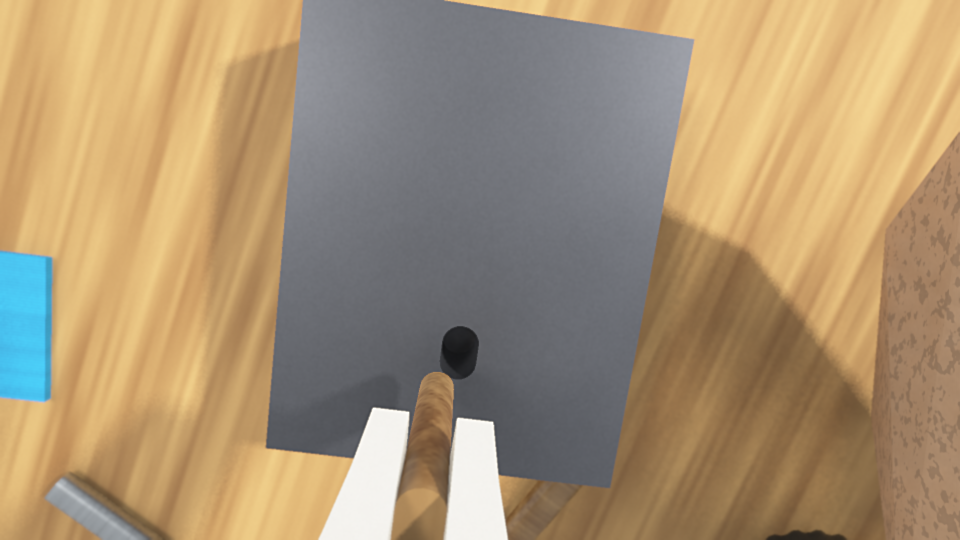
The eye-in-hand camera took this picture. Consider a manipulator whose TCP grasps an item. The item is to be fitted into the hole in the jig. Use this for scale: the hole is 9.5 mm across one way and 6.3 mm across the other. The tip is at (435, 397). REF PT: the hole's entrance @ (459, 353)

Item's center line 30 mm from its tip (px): (421, 503)
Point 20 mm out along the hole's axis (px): (457, 395)
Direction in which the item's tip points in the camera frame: [-0.03, -0.17, 0.98]
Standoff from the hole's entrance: 11.7 mm
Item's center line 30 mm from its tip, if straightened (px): (421, 503)
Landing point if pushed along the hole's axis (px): (438, 373)
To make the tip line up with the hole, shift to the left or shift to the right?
Right
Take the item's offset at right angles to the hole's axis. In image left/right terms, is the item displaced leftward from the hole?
Yes
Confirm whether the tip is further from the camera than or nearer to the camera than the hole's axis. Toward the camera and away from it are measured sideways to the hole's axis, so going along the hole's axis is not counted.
Further
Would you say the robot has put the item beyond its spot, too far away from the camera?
Yes
